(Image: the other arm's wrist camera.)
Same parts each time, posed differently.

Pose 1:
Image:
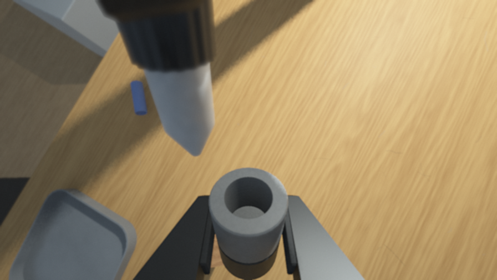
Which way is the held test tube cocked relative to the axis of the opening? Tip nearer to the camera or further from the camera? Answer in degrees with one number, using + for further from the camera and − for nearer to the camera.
6
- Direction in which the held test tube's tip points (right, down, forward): [-0.05, 0.71, 0.70]
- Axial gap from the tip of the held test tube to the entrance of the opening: 13.6 mm

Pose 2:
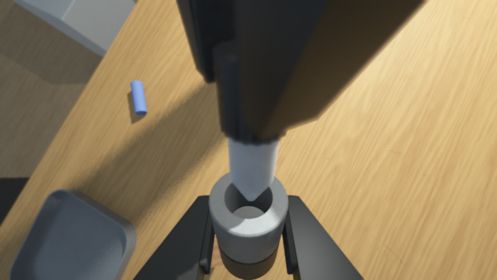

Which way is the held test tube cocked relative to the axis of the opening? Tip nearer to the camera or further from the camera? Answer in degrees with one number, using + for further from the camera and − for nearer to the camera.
0
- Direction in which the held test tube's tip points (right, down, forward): [-0.02, 0.78, 0.63]
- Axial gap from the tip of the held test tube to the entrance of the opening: 1.7 mm

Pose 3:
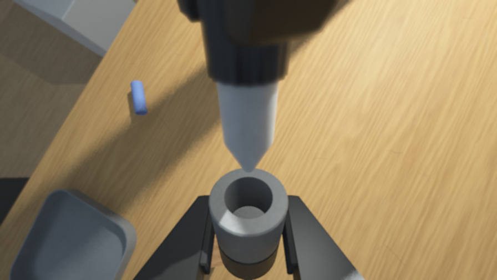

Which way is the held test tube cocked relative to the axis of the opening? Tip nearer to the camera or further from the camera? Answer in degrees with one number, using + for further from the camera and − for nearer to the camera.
0
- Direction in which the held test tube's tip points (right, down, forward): [0.01, 0.77, 0.64]
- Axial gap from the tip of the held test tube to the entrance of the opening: 11.1 mm

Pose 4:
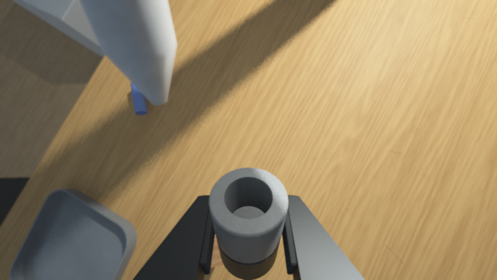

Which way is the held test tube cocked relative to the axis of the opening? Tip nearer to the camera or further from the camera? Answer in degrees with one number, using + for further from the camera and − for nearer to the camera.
0
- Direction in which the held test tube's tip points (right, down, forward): [0.00, 0.77, 0.63]
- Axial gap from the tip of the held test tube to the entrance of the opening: 28.7 mm

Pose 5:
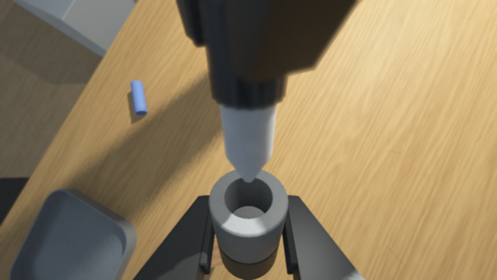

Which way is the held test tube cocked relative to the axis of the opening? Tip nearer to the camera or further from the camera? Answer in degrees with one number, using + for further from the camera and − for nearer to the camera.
0
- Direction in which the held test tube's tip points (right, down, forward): [0.00, 0.77, 0.63]
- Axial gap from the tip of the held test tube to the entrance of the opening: 7.4 mm

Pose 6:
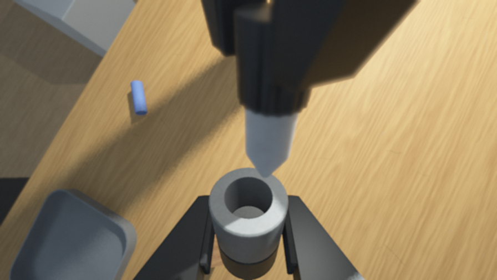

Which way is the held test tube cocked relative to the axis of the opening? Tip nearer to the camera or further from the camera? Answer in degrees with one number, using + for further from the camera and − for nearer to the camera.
4
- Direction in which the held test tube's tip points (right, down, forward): [0.00, 0.73, 0.69]
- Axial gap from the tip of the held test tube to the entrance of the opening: 6.2 mm

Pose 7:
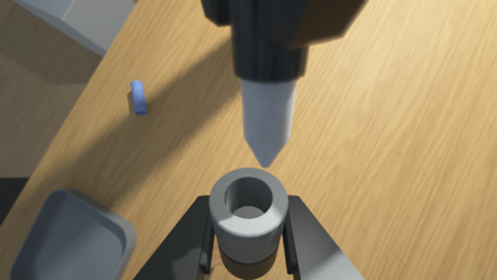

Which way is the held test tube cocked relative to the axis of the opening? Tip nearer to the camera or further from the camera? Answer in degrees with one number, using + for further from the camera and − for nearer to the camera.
-3
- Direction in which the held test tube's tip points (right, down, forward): [0.02, 0.80, 0.60]
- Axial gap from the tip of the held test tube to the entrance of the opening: 9.9 mm

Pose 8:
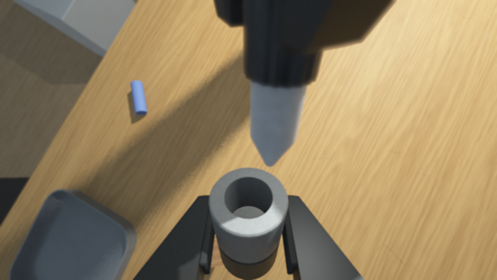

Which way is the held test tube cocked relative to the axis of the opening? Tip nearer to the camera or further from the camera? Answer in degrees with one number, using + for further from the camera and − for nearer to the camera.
1
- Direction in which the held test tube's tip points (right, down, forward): [-0.01, 0.77, 0.64]
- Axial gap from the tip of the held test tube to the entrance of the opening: 9.9 mm
